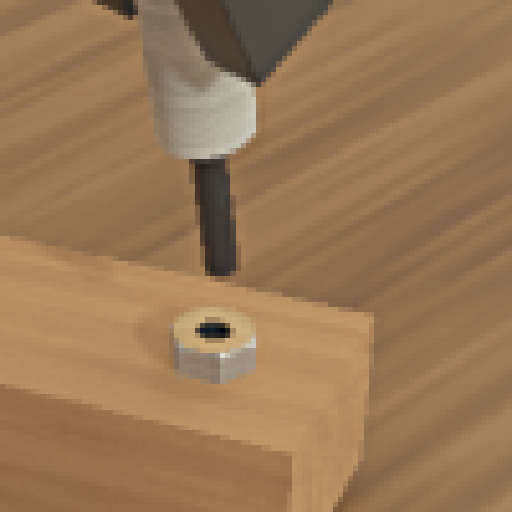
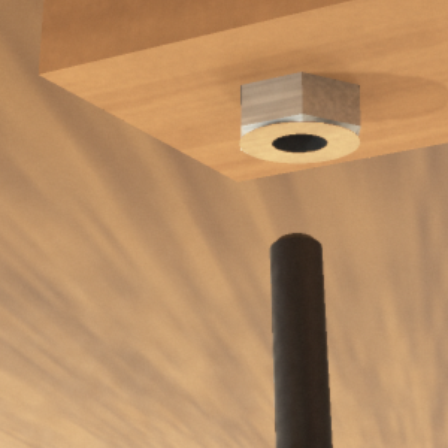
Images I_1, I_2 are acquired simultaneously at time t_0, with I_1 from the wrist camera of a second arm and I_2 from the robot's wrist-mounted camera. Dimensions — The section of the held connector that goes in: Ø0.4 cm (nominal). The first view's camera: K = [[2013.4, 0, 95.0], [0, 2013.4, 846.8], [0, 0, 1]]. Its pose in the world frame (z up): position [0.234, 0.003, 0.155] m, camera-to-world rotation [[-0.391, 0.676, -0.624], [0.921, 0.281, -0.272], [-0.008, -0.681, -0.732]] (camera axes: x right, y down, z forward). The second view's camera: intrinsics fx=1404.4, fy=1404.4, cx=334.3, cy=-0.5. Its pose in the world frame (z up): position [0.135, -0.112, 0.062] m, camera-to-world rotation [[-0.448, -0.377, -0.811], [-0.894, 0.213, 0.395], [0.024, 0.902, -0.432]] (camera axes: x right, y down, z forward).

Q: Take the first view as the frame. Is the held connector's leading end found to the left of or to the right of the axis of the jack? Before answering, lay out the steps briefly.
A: Tip at [221, 271], jack at [213, 330]
Gap along the axis ≈ 7.7 mm
Pushed straight in, it lands at [219, 330]
Its miss has a component of 5.5 px to the right
Scale that way ≈ 8.67 px/mm
Offset = 5.5 / 8.67 = 0.6 mm
Final answer: right

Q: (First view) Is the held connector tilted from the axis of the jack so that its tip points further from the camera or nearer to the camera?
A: further

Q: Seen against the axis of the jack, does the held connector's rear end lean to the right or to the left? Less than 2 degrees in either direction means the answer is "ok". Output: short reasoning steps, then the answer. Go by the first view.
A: Tip at [221, 271]
20 mm back along its center line: [203, 111]
If it were straight, that would be at [229, 102]
The difference has a component of 25.0 px to the left
At about 9.52 px/mm, that's 25.0 / 9.52 = 2.6 mm
Its rear end leans asin(2.6 / 20) = 7° that way, so its tip points to the right
Final answer: left

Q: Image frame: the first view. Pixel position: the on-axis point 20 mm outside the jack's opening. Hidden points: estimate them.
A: [220, 170]

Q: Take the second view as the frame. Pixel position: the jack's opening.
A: [299, 142]

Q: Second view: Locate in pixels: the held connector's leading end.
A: [295, 240]

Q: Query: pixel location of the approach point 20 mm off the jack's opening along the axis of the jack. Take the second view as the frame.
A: [303, 405]

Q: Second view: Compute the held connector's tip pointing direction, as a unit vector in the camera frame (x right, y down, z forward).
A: [-0.05, -0.82, 0.56]

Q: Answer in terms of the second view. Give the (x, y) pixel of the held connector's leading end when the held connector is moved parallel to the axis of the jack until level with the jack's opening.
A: [294, 145]
